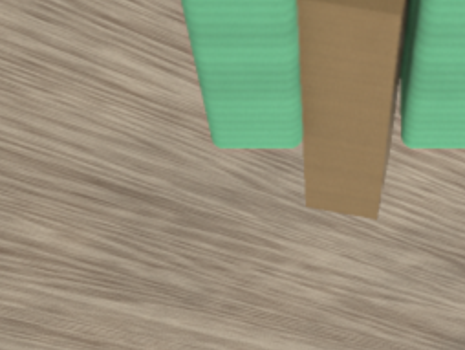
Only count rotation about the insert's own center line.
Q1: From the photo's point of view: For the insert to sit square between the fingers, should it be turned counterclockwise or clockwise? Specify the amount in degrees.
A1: counterclockwise, 11°

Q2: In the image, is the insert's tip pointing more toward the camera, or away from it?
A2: away

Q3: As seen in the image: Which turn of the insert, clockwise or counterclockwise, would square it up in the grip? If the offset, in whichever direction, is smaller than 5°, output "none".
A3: counterclockwise

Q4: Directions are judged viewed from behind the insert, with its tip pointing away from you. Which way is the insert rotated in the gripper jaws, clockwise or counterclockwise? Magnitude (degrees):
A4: clockwise, 11°

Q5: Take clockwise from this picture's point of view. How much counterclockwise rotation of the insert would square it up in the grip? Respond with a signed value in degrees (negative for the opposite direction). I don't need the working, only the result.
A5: +11
